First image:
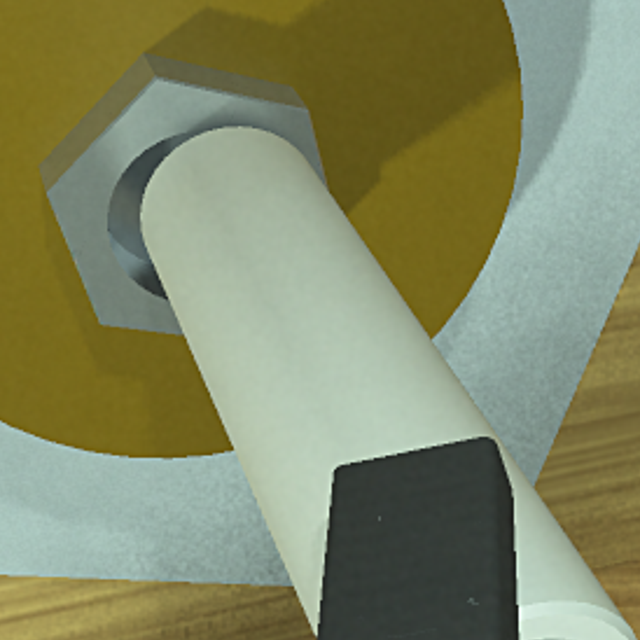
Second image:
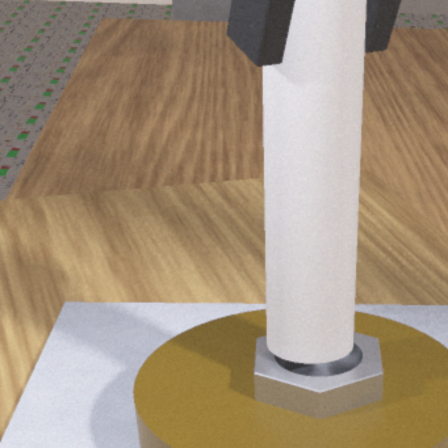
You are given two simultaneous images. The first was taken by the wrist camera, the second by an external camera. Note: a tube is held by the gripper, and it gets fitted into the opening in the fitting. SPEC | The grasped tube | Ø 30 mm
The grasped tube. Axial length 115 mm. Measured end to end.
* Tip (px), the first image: [232, 214]
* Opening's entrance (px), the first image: [202, 220]
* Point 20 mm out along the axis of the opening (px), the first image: [229, 276]
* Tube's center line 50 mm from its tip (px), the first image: [324, 378]
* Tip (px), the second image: [310, 343]
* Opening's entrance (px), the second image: [318, 354]
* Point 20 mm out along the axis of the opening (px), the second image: [318, 302]
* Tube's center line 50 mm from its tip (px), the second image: [311, 204]
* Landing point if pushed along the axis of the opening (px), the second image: [310, 349]
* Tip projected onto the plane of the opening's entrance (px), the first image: [229, 208]
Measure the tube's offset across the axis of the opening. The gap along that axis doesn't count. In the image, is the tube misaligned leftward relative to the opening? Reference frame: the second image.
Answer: Yes
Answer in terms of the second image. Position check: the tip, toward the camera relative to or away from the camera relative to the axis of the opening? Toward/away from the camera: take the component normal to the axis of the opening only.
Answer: Away
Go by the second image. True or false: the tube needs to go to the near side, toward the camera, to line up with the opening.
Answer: True
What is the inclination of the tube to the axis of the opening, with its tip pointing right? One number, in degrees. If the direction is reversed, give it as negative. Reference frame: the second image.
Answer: -1
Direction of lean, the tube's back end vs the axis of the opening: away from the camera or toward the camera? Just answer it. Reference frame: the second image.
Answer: Away
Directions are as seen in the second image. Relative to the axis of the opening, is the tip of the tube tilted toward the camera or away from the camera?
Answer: Toward
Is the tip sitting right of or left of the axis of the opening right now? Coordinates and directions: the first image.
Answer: Right
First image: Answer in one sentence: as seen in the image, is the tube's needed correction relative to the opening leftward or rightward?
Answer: Its needed correction is leftward.
